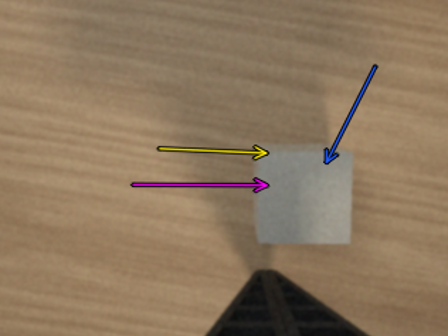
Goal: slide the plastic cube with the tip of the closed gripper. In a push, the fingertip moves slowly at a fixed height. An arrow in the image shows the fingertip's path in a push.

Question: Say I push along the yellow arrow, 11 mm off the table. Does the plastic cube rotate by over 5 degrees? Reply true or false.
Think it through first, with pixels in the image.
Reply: The push goes from (159, 148) to (266, 153).
In the image, it goes mostly right.
The center of mass is at (297, 189).
The push's line passes above the center of mass.
Pushing right, above the center of mass, turns it clockwise.
Answer: true
